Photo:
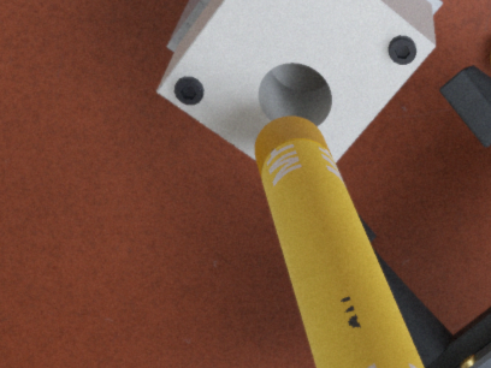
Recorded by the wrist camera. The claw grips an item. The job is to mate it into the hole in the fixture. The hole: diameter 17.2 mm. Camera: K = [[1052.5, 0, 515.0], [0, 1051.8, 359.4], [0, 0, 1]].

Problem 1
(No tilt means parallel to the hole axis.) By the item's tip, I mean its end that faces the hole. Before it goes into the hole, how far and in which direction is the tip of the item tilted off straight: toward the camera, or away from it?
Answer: 5° away from the camera

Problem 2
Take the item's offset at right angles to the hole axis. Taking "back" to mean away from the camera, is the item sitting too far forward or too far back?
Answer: too far back

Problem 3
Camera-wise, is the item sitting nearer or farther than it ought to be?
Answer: farther

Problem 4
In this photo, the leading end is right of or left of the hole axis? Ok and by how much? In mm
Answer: right, 0.8 mm

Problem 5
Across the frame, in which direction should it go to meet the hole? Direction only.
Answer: left

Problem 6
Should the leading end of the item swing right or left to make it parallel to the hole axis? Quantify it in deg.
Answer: right, 12 degrees

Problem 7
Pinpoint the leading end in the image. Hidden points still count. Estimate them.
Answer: (290, 148)

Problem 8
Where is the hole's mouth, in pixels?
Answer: (295, 98)

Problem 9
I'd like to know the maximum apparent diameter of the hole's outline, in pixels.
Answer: 75 px

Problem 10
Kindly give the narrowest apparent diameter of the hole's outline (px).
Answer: 67 px

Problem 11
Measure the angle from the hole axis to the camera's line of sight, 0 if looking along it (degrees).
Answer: 23 degrees

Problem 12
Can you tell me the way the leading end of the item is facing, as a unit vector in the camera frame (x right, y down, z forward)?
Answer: [-0.31, -0.55, 0.78]

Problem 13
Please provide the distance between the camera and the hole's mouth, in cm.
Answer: 26.1 cm

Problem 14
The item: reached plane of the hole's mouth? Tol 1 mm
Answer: no

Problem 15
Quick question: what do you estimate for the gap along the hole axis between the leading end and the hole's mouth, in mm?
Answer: 16.9 mm

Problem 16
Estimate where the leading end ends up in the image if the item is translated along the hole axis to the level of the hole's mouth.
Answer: (295, 117)
